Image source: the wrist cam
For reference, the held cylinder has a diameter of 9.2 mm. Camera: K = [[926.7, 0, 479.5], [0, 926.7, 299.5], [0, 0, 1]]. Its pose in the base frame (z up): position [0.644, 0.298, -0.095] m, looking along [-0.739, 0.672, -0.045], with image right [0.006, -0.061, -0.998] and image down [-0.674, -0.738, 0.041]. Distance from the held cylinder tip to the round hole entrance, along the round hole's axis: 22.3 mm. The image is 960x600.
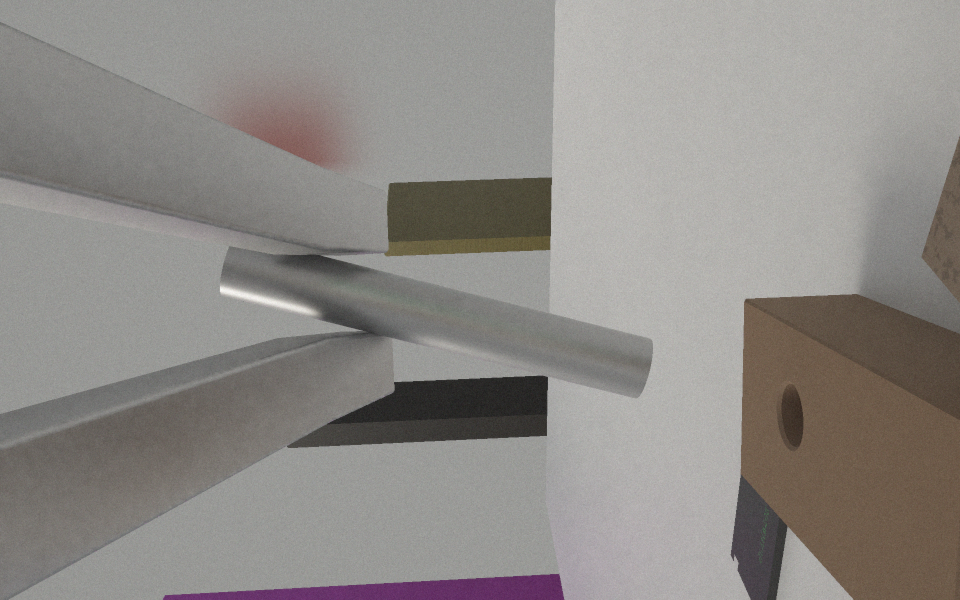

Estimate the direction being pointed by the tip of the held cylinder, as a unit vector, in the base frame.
[-0.19, -0.21, -0.96]
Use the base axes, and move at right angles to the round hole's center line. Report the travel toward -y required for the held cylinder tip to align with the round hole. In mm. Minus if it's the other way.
+5.4
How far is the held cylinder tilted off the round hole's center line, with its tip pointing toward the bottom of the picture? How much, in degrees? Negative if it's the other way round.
+16
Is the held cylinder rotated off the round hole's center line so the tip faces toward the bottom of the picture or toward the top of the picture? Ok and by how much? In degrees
down, 16 degrees
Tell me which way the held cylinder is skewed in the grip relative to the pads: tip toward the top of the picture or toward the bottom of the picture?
down
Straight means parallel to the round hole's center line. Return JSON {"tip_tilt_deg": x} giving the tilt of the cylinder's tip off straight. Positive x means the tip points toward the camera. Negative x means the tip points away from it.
{"tip_tilt_deg": -2}
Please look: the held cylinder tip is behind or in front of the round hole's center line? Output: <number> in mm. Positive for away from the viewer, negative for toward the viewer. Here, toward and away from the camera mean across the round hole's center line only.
-1.8
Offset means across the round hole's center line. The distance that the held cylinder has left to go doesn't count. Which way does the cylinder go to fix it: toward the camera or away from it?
Away from the camera, 1.8 mm.
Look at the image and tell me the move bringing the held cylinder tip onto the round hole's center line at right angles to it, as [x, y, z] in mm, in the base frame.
[-6.1, -5.4, 0.0]
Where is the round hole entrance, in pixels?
[789, 415]
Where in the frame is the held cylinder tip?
[642, 368]
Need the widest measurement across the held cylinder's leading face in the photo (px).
62 px
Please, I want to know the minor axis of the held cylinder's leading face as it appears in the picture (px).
14 px
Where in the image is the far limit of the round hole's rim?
[778, 415]
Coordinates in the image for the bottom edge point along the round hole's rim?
[792, 447]
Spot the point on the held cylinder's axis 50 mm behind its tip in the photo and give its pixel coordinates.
[314, 286]
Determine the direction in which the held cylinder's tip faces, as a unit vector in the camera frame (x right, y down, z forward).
[0.97, 0.24, 0.05]
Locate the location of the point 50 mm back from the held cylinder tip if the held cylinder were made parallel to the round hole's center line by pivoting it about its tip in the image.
[304, 383]
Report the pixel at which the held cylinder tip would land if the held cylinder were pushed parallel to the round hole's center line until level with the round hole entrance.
[789, 361]
